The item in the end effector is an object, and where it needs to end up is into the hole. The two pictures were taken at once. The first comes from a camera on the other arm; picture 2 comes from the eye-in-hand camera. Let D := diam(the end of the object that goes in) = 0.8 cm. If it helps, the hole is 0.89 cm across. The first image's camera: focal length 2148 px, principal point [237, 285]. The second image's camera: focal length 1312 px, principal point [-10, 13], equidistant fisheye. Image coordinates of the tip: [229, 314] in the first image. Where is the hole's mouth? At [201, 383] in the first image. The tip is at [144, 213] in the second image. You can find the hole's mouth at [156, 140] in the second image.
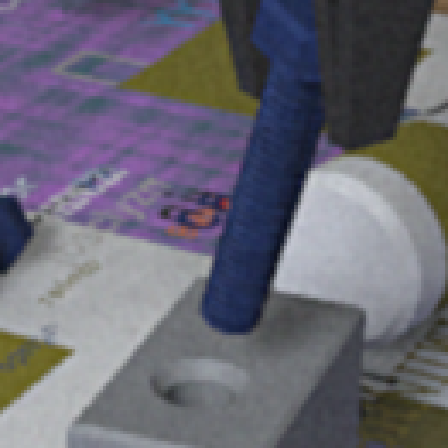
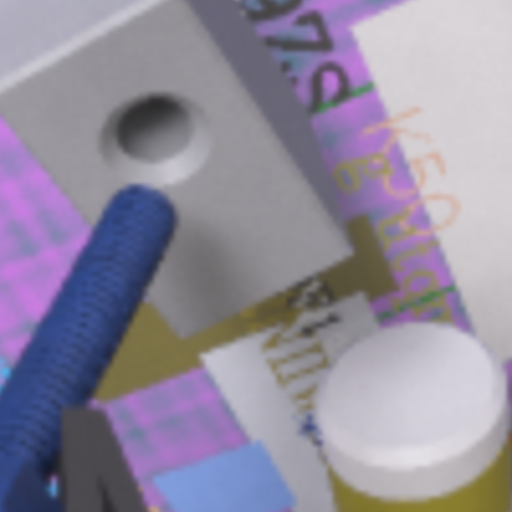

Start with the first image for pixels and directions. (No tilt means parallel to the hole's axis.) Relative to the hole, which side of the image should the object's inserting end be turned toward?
Right
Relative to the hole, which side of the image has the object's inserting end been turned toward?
Left
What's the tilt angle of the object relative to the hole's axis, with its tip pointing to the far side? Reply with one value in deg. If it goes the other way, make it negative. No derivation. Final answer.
18
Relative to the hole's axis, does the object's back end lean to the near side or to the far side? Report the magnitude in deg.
near side, 18 deg
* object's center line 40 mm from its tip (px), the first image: [305, 70]
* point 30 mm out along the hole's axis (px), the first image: [207, 165]
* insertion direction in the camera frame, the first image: [-0.03, 0.89, 0.45]
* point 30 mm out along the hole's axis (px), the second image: [182, 321]
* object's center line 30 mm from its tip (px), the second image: [47, 394]
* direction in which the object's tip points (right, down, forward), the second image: [0.38, -0.42, 0.83]
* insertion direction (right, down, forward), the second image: [0.02, -0.48, 0.87]
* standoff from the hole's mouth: 10.0 mm
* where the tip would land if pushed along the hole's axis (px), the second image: [137, 159]
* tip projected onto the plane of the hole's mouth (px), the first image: [227, 384]
